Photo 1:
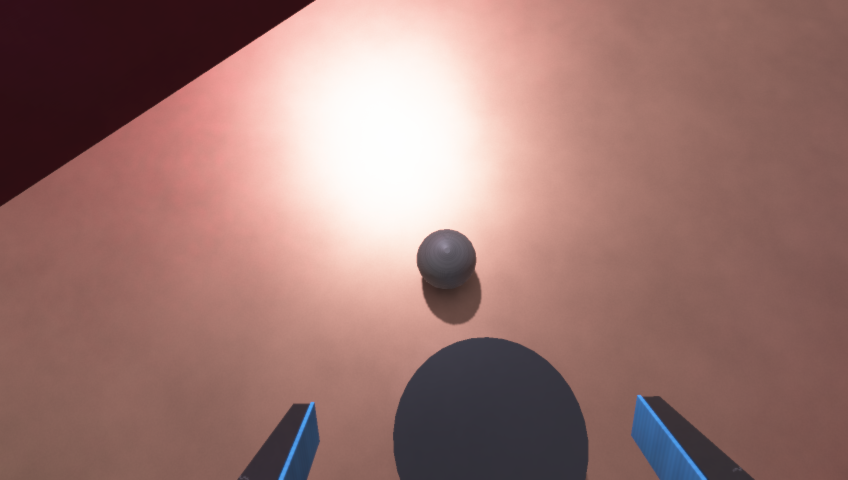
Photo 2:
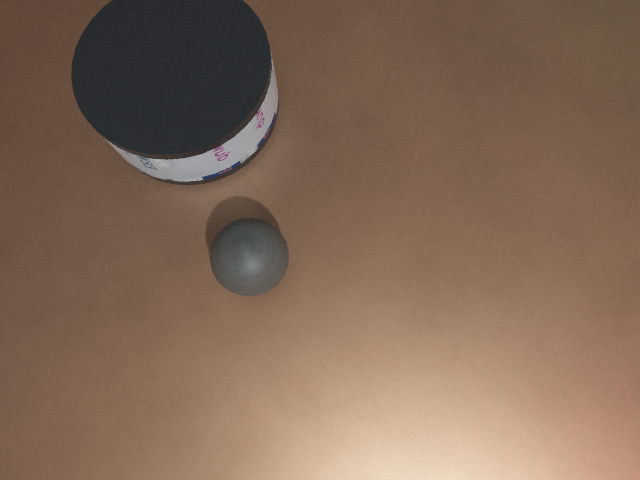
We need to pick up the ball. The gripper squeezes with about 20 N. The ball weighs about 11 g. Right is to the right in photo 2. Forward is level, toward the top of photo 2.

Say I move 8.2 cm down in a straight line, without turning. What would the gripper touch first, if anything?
The can
